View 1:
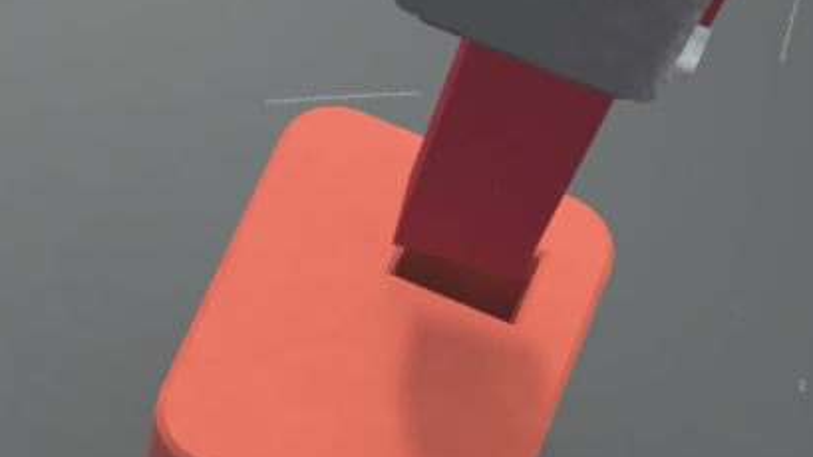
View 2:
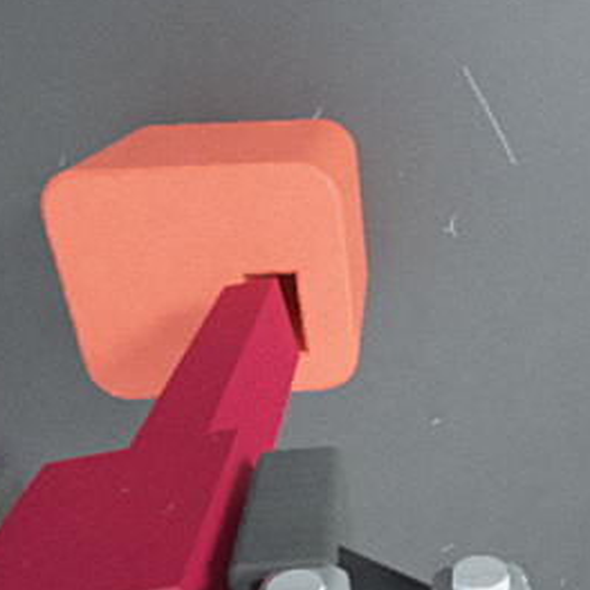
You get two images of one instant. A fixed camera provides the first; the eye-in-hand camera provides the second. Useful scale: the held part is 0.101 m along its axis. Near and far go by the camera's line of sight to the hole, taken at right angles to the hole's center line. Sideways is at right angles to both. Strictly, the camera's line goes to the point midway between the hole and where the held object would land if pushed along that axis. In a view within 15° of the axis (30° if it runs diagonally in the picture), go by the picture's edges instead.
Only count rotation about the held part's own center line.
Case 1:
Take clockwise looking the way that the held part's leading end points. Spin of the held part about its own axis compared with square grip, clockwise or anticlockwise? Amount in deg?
anticlockwise, 8 deg
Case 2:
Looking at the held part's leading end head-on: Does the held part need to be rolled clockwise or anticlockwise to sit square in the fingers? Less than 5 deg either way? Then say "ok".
anticlockwise
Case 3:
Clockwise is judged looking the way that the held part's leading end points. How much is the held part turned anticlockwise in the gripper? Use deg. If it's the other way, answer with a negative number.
8
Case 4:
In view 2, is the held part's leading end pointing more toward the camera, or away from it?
away
